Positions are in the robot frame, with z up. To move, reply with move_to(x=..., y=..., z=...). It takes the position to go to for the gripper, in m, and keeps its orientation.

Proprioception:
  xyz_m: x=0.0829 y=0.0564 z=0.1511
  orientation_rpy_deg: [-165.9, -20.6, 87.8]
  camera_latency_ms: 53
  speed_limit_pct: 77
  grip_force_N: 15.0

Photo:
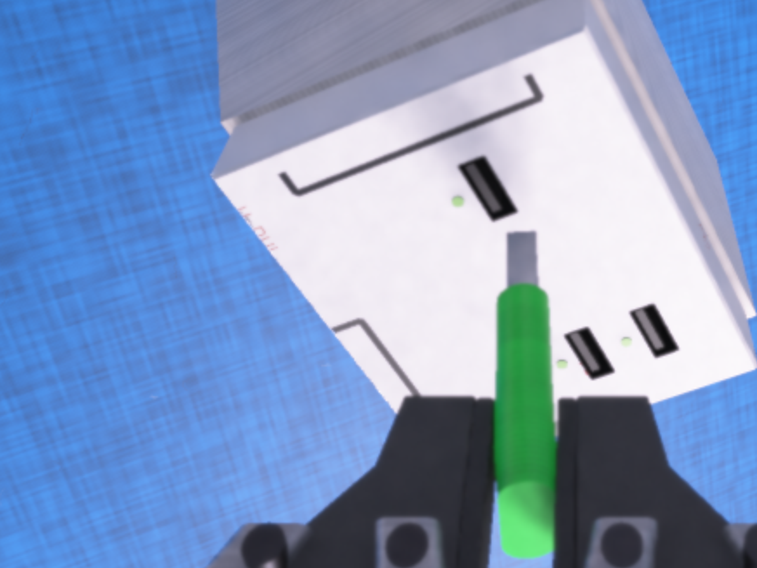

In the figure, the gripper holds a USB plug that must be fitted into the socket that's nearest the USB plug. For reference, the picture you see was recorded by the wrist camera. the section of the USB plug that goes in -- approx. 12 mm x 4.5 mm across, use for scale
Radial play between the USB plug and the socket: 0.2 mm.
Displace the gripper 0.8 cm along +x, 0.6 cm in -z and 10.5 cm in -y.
move_to(x=0.0909, y=-0.0486, z=0.1451)
